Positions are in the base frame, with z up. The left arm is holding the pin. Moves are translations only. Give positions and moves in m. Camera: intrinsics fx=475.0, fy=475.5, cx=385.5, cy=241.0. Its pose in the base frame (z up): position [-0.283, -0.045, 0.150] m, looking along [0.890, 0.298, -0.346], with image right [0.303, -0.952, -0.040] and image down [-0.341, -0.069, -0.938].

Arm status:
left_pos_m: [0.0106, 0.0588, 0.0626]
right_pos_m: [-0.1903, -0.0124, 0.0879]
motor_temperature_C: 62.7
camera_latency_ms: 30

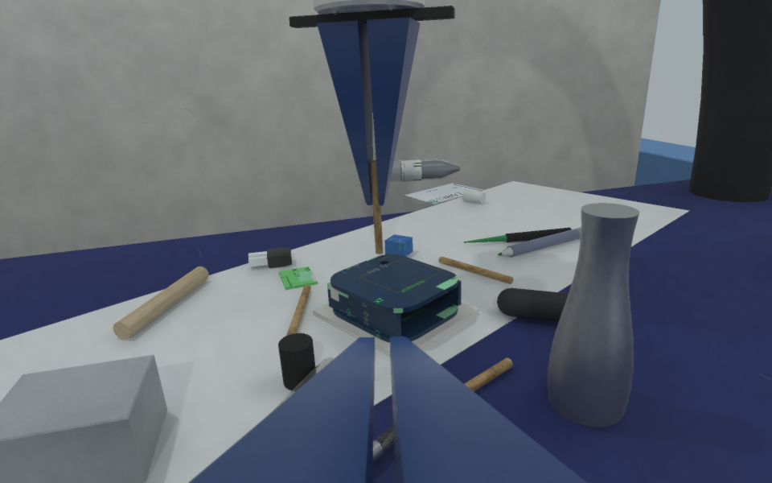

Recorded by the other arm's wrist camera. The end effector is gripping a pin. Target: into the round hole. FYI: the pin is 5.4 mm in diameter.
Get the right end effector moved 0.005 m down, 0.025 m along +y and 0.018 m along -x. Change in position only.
[-0.0180, 0.0250, -0.0050]

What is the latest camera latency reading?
30 ms
